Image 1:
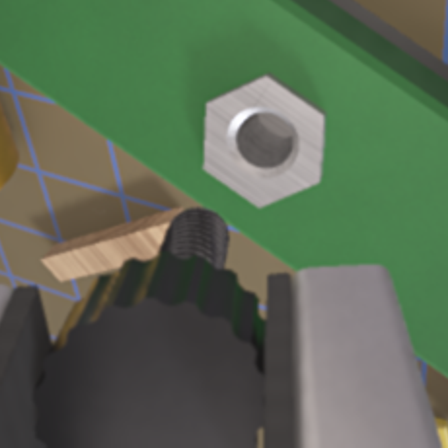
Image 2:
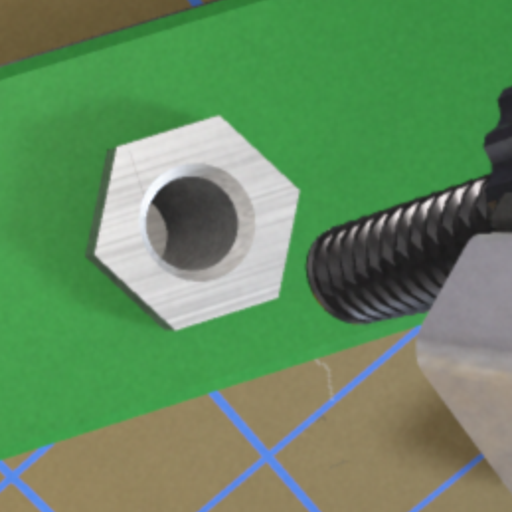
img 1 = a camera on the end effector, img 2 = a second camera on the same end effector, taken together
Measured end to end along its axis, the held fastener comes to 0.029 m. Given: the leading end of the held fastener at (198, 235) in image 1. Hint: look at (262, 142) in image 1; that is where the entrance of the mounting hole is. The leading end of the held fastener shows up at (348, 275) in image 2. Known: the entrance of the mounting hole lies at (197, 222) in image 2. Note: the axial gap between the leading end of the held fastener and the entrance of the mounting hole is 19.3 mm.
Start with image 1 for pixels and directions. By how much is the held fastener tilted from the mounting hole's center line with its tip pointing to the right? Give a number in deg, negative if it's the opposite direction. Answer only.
-12
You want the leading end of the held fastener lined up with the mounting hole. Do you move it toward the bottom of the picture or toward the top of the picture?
Up
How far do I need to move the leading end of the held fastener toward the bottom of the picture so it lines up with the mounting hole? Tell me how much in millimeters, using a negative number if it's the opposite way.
-5.0
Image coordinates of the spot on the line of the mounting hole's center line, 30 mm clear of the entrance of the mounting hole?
(196, 243)
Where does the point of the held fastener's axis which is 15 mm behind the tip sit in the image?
(179, 307)
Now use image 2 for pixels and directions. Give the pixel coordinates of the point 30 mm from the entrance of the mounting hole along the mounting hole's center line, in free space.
(427, 179)
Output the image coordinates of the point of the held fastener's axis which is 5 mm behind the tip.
(400, 261)
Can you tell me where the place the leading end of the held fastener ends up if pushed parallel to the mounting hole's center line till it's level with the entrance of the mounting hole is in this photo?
(215, 285)
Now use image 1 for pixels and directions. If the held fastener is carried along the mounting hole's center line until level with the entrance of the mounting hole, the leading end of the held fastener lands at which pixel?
(240, 173)
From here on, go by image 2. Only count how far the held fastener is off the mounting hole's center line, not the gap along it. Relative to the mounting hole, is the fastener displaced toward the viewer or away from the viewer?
Away from the viewer
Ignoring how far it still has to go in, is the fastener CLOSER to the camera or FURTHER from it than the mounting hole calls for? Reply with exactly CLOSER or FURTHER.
FURTHER
